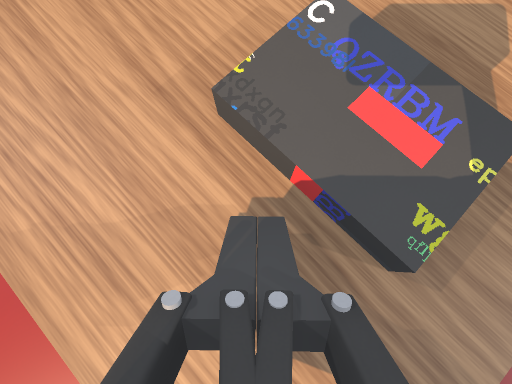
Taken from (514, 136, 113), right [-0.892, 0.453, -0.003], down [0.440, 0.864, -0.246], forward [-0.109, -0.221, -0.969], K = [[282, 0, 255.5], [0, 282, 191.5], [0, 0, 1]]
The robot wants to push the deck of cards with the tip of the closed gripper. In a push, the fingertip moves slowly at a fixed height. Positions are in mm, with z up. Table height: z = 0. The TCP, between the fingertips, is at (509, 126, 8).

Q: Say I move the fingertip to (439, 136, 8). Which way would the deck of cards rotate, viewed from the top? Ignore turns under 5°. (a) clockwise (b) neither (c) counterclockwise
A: c
